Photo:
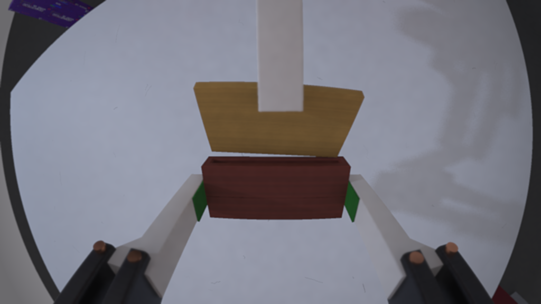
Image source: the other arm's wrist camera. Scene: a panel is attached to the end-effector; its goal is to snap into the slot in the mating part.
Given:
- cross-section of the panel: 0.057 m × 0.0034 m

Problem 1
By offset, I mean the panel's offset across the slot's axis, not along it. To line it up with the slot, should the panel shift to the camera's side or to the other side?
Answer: the camera's side

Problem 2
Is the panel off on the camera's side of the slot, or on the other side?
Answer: the other side

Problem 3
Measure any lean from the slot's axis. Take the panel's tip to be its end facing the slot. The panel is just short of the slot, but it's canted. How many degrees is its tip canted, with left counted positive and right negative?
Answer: +3°

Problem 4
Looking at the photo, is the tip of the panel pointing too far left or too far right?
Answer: It's pointing too far left.

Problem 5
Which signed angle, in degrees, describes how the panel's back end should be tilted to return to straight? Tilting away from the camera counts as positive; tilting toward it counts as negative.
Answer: +33°

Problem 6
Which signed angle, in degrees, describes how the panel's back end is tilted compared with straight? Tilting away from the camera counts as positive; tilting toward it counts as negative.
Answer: -33°

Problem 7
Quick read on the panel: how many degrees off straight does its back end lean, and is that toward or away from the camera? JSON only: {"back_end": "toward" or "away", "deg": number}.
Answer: {"back_end": "toward", "deg": 33}
